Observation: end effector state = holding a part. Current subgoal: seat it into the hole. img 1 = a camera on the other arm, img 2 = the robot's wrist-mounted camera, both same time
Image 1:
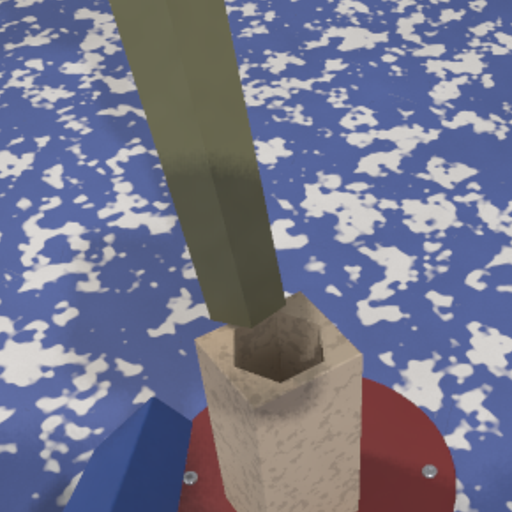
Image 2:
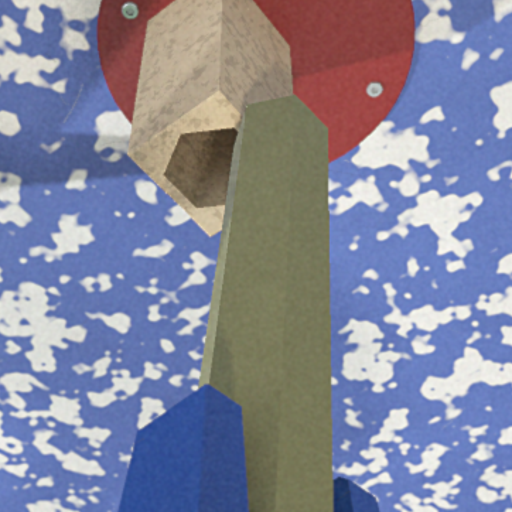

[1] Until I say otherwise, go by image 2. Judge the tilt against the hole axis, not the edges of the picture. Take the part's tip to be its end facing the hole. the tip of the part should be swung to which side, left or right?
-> left
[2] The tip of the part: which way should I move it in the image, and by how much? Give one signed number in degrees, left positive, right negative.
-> 4°
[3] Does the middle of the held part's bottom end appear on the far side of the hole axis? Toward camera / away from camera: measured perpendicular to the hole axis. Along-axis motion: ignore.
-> no
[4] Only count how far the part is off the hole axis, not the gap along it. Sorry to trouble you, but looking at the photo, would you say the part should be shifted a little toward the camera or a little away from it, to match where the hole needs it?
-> away
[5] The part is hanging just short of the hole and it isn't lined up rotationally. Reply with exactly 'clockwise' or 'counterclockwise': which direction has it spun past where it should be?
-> counterclockwise
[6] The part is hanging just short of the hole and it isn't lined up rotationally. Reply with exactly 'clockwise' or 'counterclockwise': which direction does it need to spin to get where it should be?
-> clockwise
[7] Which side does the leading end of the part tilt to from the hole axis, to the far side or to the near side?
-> far side
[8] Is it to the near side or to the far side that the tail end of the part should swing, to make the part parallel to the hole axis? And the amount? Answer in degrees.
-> far side, 5°
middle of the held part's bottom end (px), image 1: (245, 297)
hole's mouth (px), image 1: (278, 345)
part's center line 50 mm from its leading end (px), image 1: (192, 91)
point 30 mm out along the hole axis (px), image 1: (268, 231)
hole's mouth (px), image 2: (214, 169)
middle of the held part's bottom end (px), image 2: (280, 137)
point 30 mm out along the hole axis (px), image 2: (211, 260)
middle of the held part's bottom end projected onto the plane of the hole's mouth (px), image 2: (280, 134)
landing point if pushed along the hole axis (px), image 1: (246, 301)
